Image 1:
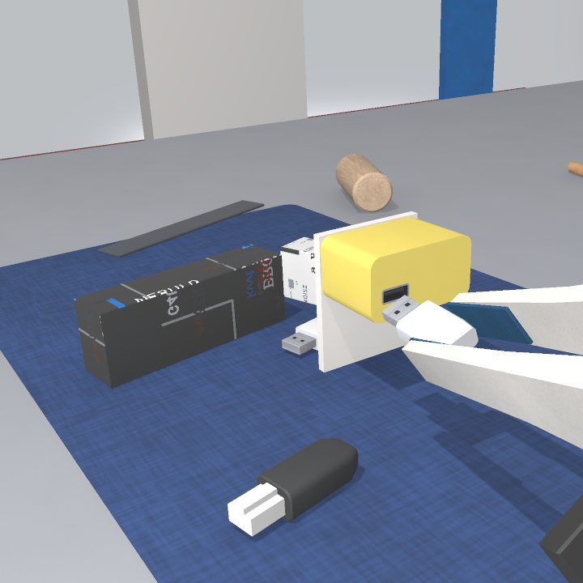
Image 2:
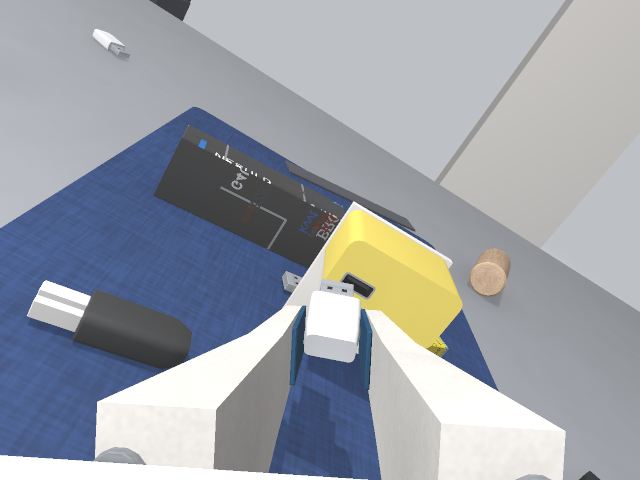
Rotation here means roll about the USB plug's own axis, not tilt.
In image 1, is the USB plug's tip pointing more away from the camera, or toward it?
Away
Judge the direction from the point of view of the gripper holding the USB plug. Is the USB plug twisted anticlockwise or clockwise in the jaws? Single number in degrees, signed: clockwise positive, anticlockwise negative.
7.9
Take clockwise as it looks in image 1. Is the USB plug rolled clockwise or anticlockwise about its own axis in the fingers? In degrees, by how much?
Clockwise, 7.9°
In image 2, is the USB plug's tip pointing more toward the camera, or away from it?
Away
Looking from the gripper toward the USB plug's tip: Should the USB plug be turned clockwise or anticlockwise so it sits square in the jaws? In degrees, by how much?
Anticlockwise, 7.9°
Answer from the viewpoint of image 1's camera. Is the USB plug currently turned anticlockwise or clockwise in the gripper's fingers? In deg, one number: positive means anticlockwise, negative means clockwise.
-7.9
